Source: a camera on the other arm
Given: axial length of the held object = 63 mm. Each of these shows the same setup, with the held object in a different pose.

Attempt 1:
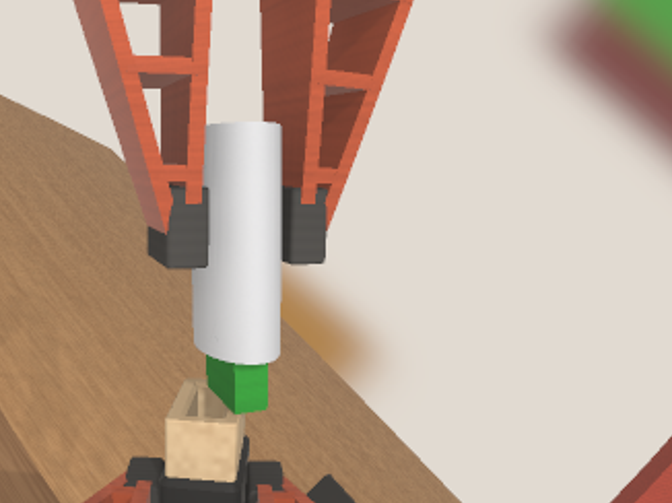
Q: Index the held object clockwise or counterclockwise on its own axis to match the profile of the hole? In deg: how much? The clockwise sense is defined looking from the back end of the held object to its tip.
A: clockwise, 25°
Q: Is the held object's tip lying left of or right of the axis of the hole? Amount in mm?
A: right, 6.3 mm
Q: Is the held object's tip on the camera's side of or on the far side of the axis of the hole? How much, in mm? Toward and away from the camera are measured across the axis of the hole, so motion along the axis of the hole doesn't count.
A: camera's side, 0.1 mm
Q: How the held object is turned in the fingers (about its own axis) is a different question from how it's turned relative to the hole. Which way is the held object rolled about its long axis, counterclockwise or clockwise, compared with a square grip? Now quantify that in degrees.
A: 0°

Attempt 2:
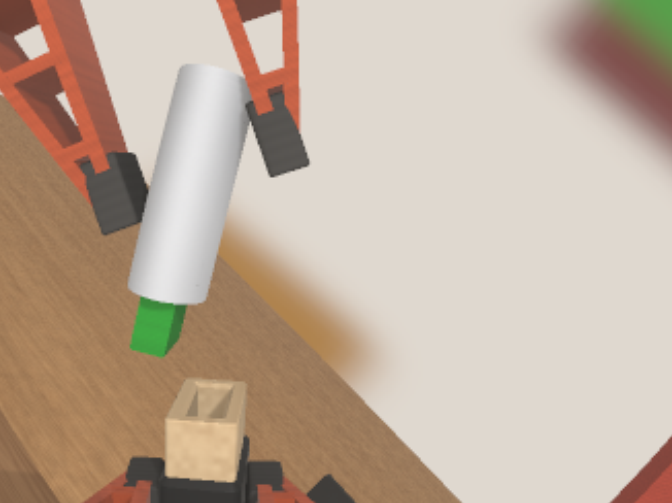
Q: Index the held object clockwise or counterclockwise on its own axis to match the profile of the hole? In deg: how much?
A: 0°
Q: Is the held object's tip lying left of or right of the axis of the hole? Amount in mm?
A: left, 12.9 mm
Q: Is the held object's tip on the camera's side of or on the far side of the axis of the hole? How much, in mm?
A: far side, 2.0 mm
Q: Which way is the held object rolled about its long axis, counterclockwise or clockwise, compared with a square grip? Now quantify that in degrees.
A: counterclockwise, 2°

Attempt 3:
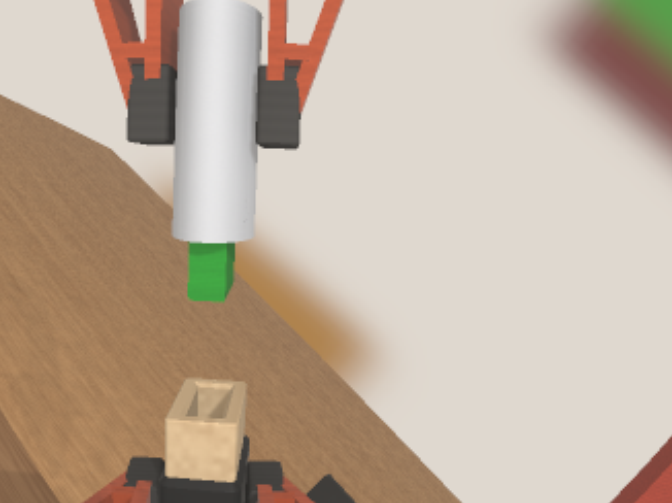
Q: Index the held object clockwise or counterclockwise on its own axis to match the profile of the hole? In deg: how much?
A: 0°
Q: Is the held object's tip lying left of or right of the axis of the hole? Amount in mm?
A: 0.0 mm
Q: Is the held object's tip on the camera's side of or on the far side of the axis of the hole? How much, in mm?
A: 0.0 mm
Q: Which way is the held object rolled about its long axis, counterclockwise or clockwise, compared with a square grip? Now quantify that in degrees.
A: 0°

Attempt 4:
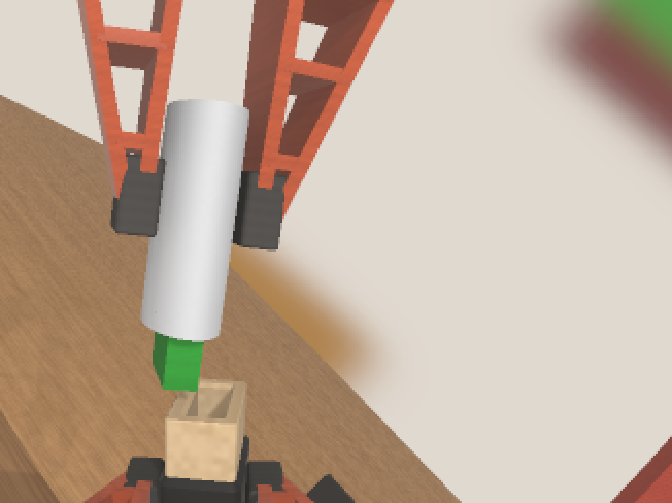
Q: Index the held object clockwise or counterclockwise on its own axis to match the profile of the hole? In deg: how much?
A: clockwise, 19°
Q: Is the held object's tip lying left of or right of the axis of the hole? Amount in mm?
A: left, 8.7 mm
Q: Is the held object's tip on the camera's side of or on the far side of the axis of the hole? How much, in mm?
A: far side, 1.1 mm
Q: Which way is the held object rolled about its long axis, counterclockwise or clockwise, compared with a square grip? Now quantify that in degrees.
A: 0°

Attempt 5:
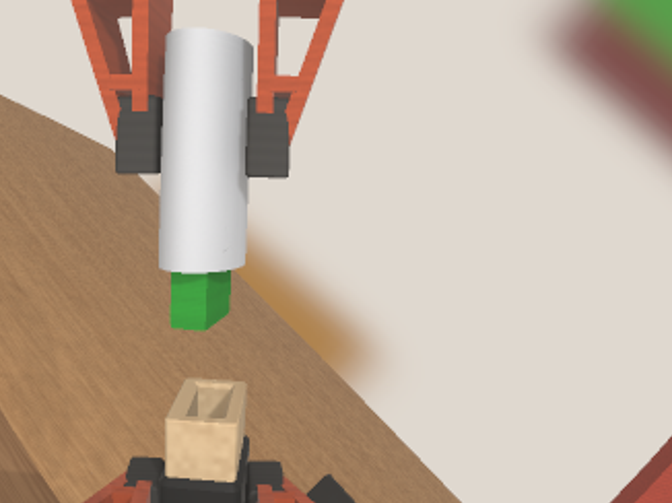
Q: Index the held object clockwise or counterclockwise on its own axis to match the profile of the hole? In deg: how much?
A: counterclockwise, 9°
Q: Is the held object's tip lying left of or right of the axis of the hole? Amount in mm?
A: left, 2.2 mm
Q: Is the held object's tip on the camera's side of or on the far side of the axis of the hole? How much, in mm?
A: camera's side, 0.5 mm
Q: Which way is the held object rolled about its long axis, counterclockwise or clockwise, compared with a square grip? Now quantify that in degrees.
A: clockwise, 9°

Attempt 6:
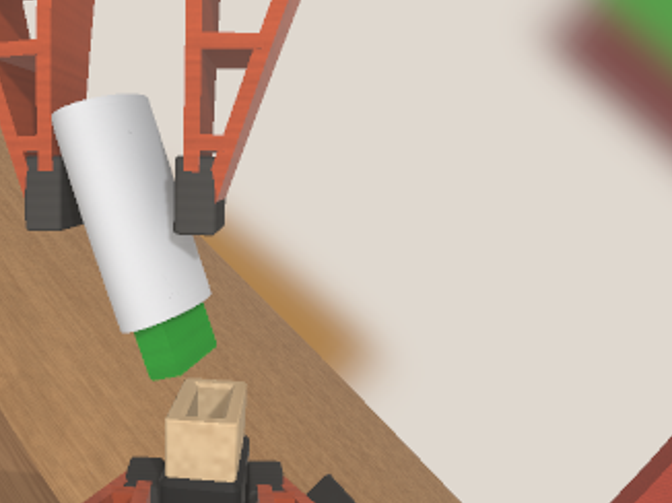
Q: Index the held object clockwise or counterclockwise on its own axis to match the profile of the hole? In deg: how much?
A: counterclockwise, 18°
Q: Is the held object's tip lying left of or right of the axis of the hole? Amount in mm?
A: left, 5.7 mm
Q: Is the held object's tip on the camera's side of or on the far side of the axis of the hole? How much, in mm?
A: far side, 1.0 mm
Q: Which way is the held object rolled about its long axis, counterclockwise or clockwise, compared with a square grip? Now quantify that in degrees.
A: clockwise, 18°

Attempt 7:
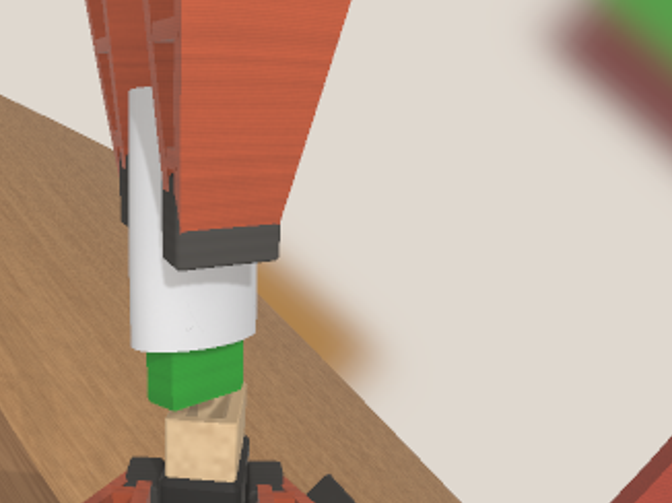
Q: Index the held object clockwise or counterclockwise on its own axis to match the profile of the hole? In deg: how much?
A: counterclockwise, 38°
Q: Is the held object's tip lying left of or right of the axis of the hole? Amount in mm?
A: left, 2.8 mm
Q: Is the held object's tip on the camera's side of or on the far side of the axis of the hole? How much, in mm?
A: camera's side, 13.7 mm
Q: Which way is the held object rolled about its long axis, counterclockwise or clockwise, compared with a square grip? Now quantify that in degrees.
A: counterclockwise, 22°

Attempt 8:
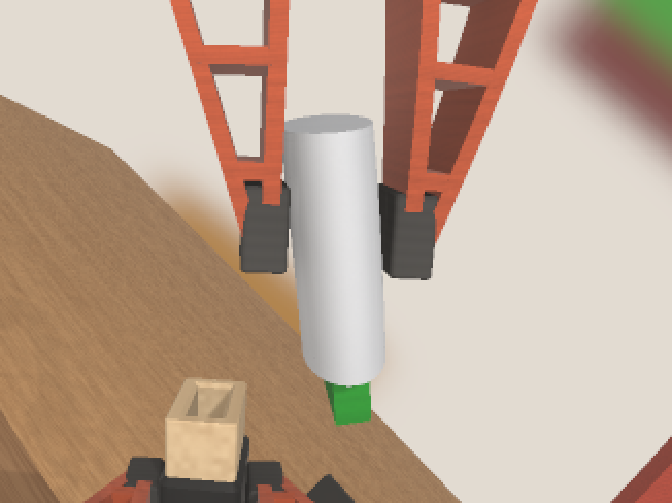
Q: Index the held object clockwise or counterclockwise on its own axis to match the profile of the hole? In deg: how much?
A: clockwise, 5°
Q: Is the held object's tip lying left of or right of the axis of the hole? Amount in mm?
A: right, 32.1 mm
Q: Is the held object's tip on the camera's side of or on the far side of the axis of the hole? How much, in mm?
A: camera's side, 3.1 mm
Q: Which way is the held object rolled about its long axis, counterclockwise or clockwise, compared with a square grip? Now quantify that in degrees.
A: counterclockwise, 1°
